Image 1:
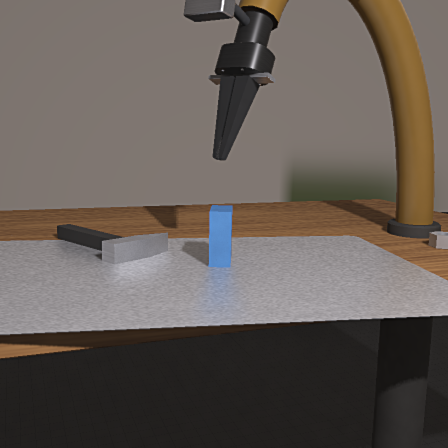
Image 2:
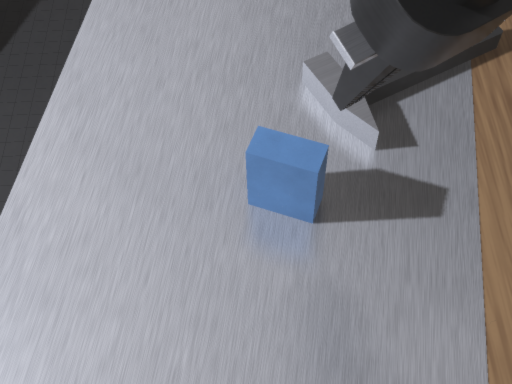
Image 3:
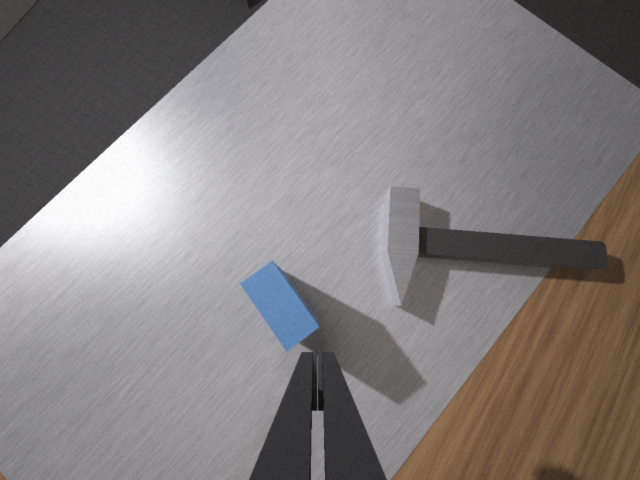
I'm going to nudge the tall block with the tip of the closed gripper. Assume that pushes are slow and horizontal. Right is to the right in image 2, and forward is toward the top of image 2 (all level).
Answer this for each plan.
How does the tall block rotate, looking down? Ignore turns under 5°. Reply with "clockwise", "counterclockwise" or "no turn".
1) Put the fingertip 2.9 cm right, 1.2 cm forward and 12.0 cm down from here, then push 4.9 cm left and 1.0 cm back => clockwise
